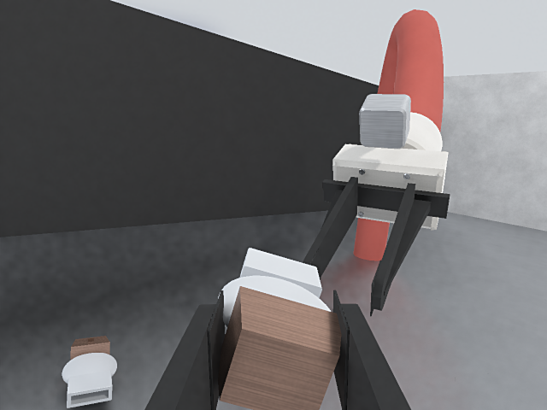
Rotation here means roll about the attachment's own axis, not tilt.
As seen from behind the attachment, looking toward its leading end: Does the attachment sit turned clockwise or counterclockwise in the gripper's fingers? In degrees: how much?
17.3 degrees clockwise
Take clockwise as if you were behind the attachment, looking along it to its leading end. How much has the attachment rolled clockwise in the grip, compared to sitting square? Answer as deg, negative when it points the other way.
17.3
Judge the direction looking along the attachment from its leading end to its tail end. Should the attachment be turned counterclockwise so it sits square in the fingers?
no
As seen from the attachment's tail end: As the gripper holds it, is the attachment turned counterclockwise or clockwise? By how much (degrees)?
17.3 degrees clockwise
